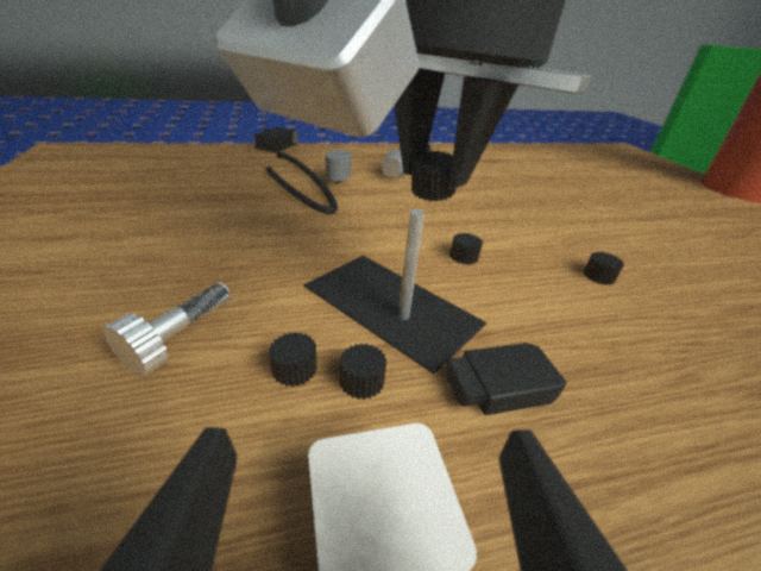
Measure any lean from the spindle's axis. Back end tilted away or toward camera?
toward
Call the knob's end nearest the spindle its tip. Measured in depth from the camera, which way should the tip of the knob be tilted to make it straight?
Toward the camera
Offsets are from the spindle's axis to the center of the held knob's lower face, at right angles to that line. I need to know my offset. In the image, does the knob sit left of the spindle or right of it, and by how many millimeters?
Right of it, 6.1 mm
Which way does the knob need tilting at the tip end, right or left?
Left
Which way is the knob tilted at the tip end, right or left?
Right
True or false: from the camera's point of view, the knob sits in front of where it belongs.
False
